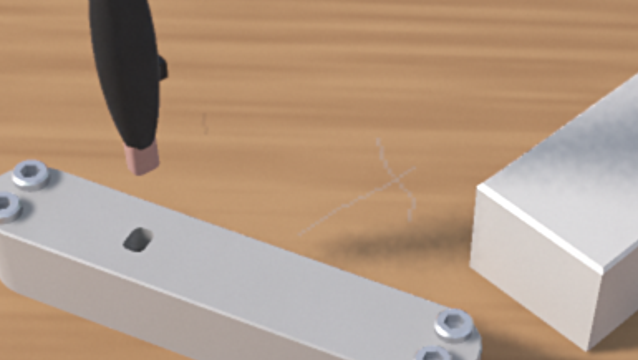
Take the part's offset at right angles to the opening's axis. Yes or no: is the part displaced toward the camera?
No
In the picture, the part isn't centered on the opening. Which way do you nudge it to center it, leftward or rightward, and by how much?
Leftward, 2.5 mm
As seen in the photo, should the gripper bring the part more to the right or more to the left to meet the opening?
It should bring it more to the left.
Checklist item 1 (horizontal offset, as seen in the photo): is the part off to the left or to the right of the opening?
Right
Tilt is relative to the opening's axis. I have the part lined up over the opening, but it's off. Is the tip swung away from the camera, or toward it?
Away from the camera.
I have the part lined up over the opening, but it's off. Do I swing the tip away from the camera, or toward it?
Toward the camera.
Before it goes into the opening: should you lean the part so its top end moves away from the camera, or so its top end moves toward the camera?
away
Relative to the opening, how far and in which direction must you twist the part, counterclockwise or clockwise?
Twist it 27° counterclockwise.
